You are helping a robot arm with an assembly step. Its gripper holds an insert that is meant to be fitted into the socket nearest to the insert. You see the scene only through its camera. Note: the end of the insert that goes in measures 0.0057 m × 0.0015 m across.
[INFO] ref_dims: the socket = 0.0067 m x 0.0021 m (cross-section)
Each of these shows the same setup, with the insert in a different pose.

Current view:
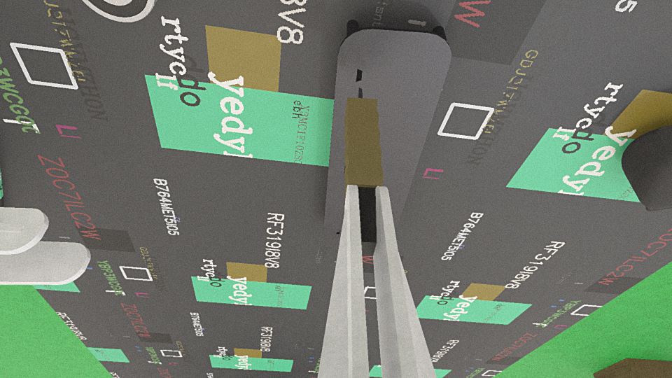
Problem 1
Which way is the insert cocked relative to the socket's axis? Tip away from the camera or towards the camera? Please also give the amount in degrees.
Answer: 0°

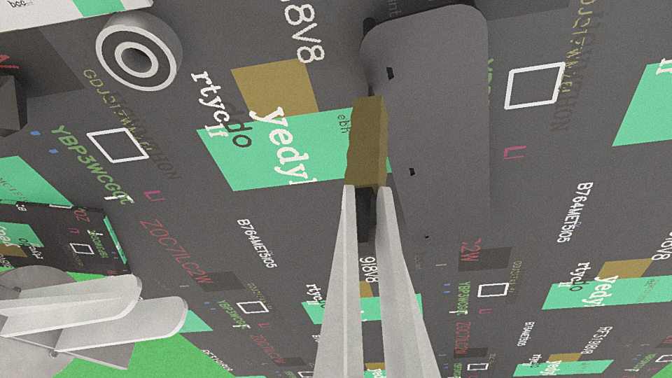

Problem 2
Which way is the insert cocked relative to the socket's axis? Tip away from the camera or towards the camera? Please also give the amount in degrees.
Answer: 1° towards
